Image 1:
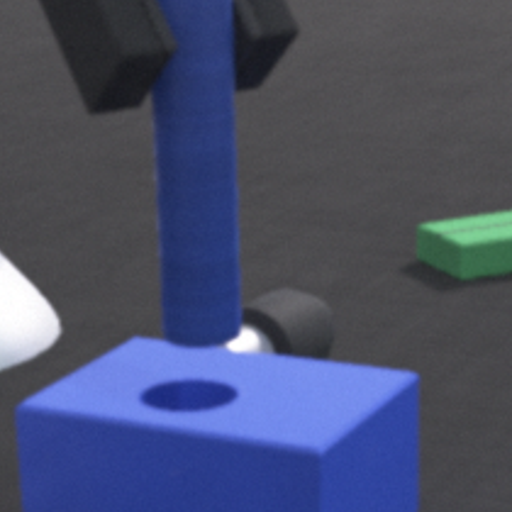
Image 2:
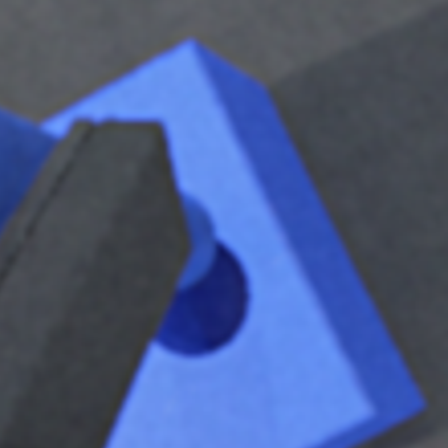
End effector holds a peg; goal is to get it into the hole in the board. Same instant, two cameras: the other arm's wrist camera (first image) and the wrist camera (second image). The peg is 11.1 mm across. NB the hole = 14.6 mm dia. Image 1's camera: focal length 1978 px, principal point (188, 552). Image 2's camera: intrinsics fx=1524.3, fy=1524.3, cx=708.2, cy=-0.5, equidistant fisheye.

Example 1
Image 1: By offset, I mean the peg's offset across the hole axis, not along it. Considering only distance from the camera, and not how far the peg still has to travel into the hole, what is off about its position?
It is too close to the camera
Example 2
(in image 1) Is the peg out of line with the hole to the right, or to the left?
right
